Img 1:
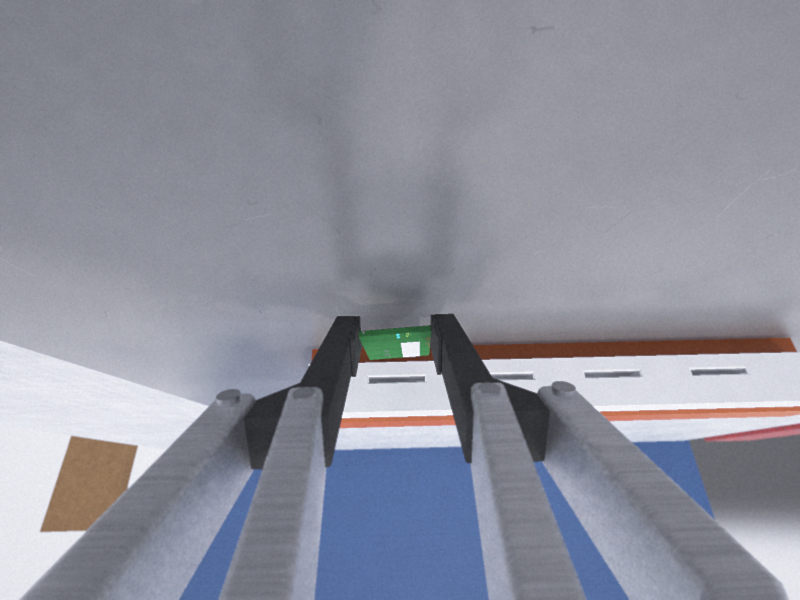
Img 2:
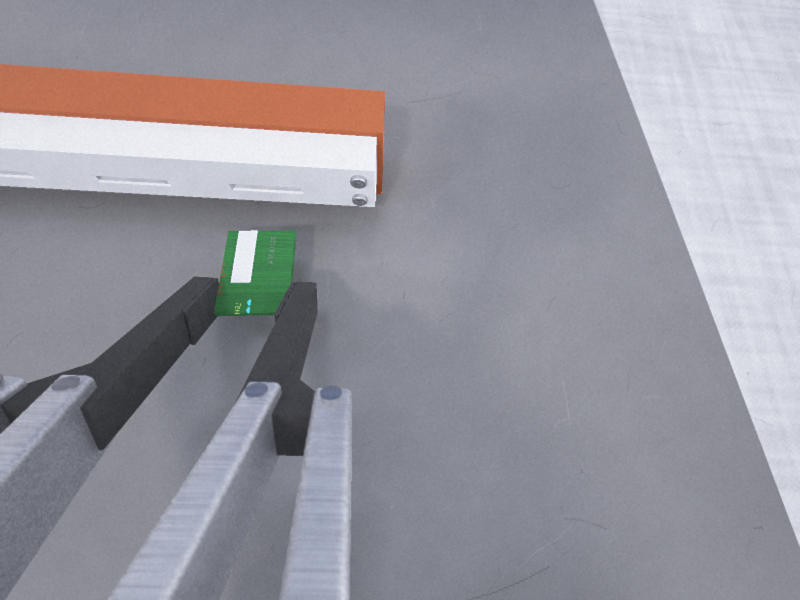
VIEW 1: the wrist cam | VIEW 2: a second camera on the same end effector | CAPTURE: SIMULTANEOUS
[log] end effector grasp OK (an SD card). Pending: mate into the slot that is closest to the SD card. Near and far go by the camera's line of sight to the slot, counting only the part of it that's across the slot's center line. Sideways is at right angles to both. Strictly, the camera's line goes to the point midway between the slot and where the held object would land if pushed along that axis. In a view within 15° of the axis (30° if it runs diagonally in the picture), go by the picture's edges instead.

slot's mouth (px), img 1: (397, 379)
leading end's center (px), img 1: (399, 355)
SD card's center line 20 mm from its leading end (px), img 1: (396, 341)
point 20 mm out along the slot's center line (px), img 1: (396, 366)
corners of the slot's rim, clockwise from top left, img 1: (368, 376), (425, 375), (425, 381), (368, 382)
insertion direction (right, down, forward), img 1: [0.00, 0.43, 0.90]
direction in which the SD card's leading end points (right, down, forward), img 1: [0.05, 0.38, 0.92]
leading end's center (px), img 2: (262, 231)
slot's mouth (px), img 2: (267, 189)
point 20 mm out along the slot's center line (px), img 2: (258, 238)
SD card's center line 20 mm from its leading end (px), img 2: (256, 281)
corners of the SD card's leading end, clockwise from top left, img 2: (228, 230), (295, 229), (296, 233), (230, 233)
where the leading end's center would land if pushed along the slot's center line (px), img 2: (268, 199)
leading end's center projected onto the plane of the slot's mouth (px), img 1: (399, 364)
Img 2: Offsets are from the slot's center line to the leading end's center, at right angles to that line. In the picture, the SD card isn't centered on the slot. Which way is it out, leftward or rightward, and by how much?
Rightward, 1.1 mm
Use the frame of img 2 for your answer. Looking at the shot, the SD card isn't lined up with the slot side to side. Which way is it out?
Right
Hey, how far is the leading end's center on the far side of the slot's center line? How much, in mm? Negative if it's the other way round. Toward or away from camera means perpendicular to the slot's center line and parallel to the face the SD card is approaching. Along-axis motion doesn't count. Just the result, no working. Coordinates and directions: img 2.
6.3
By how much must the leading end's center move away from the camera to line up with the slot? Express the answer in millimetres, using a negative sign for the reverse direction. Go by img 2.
-6.3
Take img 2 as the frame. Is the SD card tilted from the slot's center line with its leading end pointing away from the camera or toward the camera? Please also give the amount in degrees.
away, 4°
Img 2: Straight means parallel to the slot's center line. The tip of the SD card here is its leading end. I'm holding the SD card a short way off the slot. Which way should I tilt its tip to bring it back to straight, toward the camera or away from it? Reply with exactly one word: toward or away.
toward
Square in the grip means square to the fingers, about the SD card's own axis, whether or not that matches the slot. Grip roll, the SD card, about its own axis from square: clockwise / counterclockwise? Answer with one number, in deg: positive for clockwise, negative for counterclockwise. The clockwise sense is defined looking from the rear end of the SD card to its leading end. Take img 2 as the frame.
-3
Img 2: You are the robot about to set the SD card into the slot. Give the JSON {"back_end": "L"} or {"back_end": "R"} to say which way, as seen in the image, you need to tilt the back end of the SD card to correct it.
{"back_end": "L"}
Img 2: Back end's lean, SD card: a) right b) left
a
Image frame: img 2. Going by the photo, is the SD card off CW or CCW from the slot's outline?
It's off 3° CCW.
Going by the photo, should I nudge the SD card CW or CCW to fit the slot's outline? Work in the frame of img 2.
Nudge it 3° CW.
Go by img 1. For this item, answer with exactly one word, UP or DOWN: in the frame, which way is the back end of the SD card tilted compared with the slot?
DOWN
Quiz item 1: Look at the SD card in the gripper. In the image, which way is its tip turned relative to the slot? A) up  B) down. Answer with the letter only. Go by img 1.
A
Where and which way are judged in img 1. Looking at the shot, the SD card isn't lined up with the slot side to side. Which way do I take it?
Left
